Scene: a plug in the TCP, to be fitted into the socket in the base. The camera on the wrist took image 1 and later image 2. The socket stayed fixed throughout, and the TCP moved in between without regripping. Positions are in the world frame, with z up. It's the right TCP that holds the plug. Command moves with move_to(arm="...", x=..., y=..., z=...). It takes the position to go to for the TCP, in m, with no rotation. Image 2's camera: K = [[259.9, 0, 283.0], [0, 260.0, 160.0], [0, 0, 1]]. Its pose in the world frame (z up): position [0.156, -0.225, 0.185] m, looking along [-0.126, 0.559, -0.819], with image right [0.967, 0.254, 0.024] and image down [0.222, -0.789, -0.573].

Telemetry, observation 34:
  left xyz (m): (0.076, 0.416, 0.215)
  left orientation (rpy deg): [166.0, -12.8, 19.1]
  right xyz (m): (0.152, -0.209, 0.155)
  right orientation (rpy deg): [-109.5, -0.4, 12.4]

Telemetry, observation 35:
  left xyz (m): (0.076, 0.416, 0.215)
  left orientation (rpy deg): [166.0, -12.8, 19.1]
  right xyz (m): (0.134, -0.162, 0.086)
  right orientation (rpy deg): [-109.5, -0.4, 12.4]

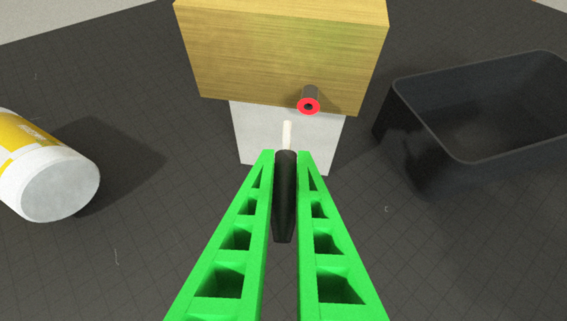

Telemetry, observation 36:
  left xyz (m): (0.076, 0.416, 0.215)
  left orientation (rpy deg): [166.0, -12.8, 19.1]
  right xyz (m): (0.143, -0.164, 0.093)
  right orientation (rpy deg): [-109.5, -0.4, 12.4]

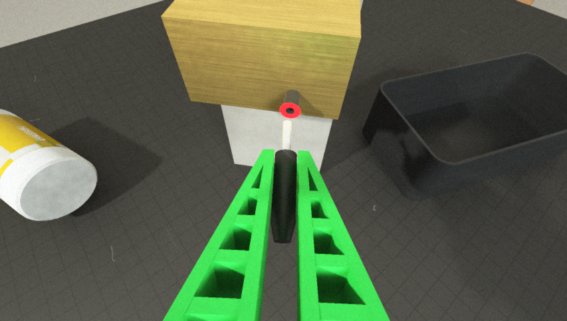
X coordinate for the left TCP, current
0.076

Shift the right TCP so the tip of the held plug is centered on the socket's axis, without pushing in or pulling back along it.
move_to(arm="right", x=0.143, y=-0.164, z=0.092)
